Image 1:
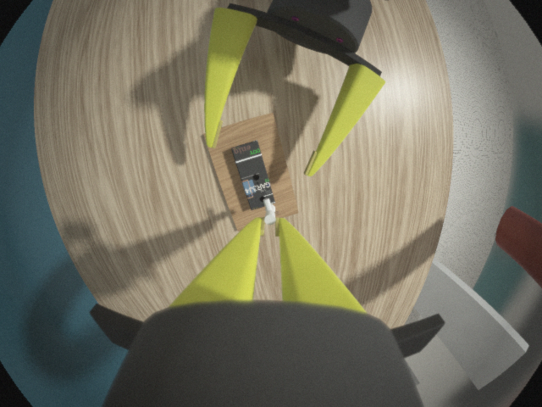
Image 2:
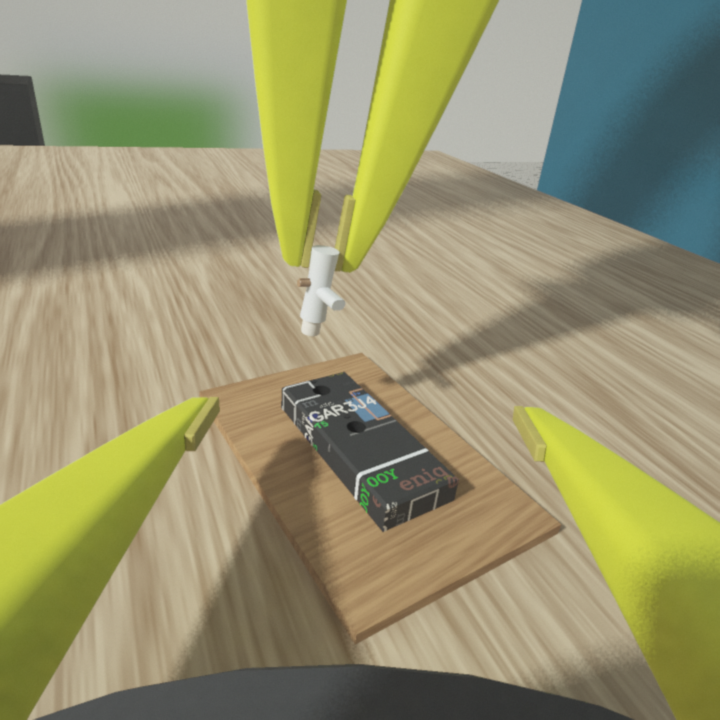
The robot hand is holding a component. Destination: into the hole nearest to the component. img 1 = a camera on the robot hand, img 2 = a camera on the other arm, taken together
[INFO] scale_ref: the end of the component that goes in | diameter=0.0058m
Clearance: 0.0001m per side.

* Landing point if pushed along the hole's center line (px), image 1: [267, 198]
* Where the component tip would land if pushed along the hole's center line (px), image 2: [307, 392]
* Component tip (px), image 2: [310, 332]
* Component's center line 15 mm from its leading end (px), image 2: [318, 287]
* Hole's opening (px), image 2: [321, 390]
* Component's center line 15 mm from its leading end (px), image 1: [270, 213]
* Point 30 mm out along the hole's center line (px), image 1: [265, 210]
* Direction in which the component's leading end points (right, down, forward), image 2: [-0.21, 0.87, 0.45]
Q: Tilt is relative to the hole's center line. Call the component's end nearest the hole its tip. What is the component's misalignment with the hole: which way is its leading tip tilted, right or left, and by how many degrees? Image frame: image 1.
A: Right, 8 degrees
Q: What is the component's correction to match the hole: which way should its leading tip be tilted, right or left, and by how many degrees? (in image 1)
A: Left, 8 degrees
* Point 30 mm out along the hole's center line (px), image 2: [326, 309]
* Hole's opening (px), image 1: [262, 199]
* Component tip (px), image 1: [270, 206]
